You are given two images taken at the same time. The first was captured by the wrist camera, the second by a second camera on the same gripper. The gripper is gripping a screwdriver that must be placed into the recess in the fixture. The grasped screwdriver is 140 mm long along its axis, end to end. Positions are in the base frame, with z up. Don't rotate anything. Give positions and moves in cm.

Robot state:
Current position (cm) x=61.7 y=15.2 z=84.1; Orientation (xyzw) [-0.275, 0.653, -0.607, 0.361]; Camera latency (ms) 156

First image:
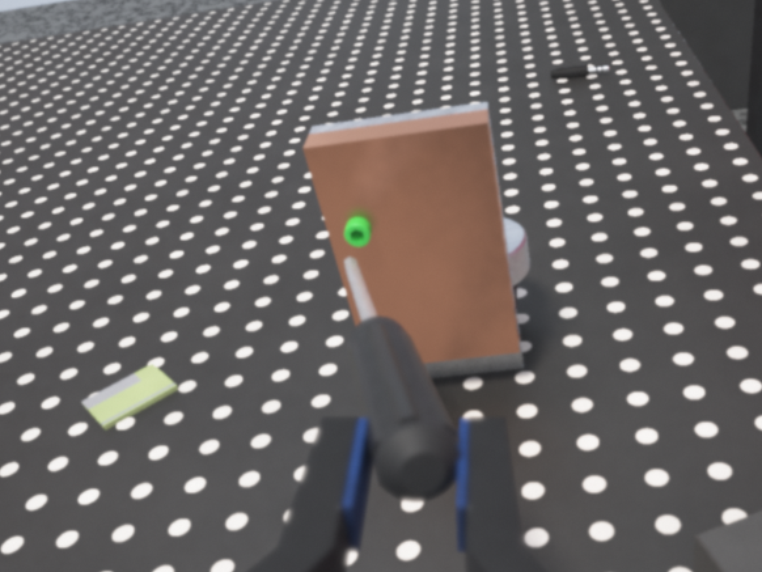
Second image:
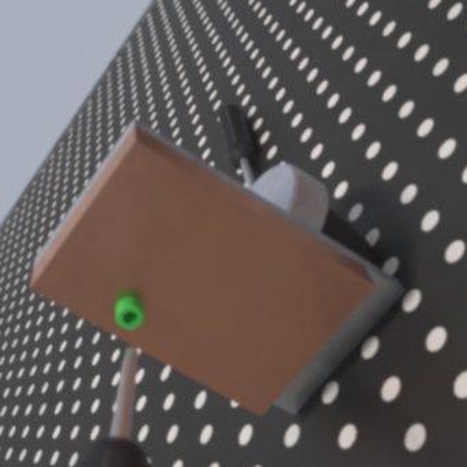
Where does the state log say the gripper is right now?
x=61.7 y=15.2 z=84.1
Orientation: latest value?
[-0.275, 0.653, -0.607, 0.361]
